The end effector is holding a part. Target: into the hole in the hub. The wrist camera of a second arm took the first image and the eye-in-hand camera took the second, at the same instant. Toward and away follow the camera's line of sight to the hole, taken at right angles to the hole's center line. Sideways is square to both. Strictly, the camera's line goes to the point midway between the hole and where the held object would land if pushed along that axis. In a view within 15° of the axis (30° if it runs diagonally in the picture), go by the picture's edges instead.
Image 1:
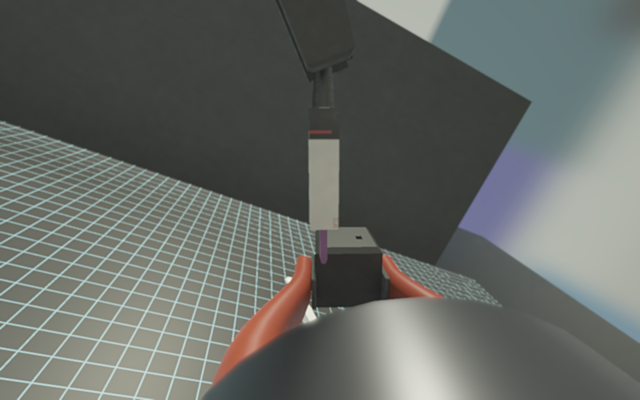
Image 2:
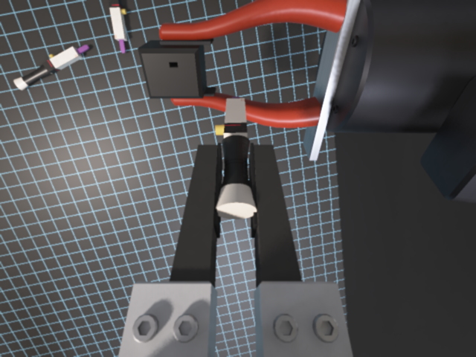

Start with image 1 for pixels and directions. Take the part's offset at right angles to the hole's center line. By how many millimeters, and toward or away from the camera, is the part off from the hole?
33.9 mm toward the camera.
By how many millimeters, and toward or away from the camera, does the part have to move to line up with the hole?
33.9 mm away from the camera.
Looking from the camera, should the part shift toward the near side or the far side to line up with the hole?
Far side
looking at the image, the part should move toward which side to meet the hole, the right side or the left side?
the right side
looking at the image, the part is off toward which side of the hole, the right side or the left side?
the left side
